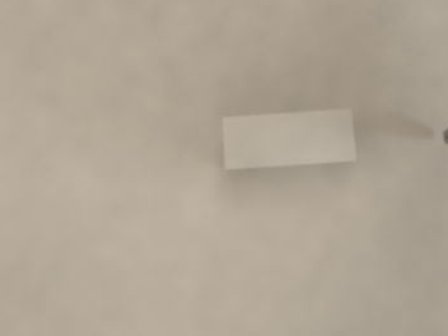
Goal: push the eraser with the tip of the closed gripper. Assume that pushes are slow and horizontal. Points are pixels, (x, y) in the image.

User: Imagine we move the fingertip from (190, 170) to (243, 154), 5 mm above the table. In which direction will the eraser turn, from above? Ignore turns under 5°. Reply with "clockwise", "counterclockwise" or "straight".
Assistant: straight
